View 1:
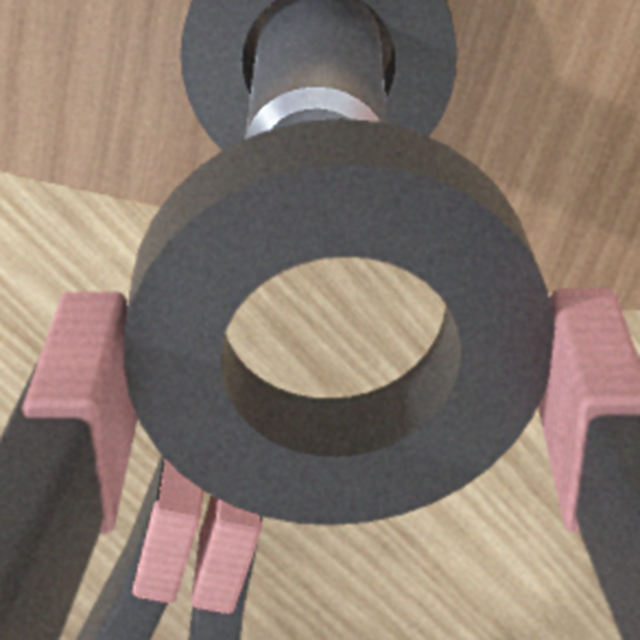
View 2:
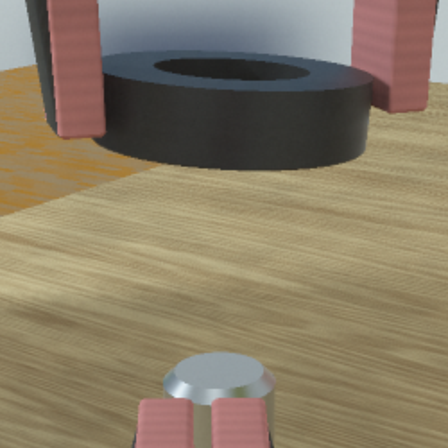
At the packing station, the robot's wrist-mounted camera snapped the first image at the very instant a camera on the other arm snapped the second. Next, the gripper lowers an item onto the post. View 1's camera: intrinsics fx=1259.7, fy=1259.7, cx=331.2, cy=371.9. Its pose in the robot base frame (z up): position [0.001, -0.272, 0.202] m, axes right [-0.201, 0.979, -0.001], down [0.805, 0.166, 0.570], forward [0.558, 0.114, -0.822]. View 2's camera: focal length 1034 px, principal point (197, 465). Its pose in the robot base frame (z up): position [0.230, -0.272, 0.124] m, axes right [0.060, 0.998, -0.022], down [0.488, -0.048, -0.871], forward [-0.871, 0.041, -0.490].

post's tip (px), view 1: (316, 163)
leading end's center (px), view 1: (333, 306)
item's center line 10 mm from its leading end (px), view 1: (340, 360)
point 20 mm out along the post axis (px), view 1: (314, 238)
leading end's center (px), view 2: (227, 140)
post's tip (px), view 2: (219, 369)
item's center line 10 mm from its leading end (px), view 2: (231, 71)
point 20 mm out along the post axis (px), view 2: (217, 254)
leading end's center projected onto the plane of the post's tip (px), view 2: (229, 364)
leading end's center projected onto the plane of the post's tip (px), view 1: (333, 153)

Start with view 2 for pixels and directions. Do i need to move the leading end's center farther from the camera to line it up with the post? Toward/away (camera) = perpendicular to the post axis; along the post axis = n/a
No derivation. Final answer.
no

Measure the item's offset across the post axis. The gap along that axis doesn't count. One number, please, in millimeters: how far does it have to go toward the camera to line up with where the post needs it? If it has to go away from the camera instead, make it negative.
+2.1 mm

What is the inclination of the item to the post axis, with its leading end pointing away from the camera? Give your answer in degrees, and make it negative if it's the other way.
-1.2

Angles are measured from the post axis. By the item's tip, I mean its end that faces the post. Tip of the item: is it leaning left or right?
Left.

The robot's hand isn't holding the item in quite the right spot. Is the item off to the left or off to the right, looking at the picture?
It's off to the right.

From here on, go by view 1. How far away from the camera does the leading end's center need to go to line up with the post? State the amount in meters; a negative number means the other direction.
0.0015

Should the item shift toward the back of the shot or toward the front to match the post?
Toward the back
